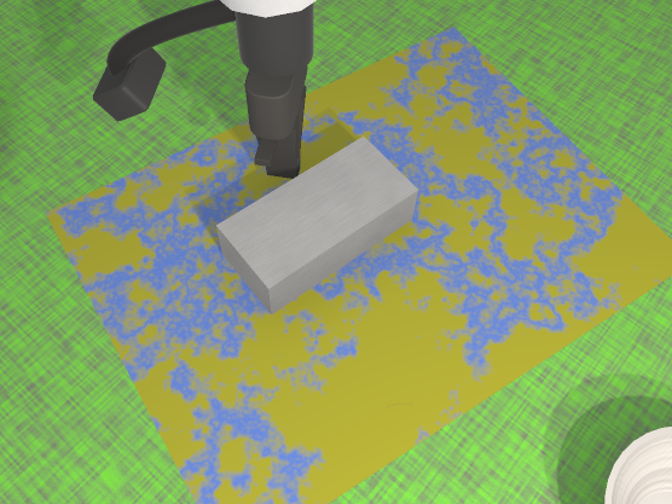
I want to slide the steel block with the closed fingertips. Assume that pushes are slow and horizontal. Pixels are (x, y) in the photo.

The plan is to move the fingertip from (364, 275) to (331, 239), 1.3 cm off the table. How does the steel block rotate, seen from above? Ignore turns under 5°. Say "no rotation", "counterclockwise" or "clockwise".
no rotation
